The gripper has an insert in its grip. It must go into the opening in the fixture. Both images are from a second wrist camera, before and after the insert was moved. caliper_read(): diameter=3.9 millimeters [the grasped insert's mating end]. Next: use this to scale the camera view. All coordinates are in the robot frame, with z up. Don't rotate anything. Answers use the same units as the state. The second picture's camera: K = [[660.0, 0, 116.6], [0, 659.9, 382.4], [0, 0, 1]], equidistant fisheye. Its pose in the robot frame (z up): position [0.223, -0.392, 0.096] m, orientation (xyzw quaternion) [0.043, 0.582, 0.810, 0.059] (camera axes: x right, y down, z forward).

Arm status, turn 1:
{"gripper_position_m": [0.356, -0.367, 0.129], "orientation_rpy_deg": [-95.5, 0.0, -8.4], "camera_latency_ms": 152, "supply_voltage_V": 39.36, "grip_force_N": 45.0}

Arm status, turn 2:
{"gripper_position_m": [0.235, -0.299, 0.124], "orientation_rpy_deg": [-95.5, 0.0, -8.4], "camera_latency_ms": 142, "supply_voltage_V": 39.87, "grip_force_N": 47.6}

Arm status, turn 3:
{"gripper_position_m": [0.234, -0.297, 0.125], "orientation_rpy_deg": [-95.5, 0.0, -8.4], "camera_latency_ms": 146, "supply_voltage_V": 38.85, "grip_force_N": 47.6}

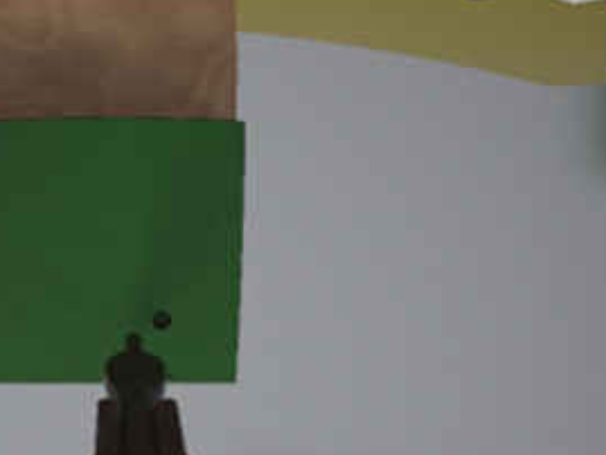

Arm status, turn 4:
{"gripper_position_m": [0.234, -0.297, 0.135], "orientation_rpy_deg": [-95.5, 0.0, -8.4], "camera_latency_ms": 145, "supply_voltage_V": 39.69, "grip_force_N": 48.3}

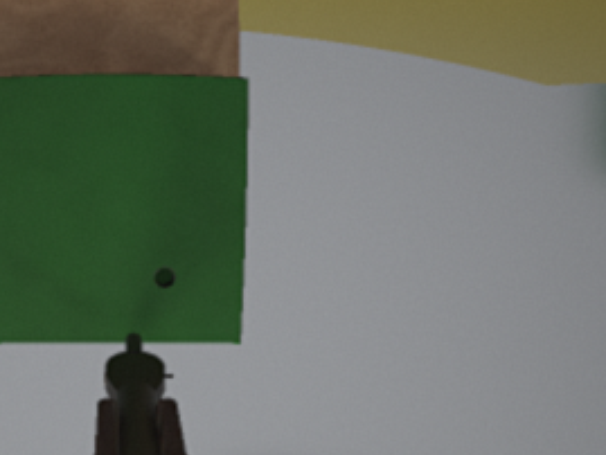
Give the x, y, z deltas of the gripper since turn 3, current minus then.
[0.000, 0.000, 0.010]
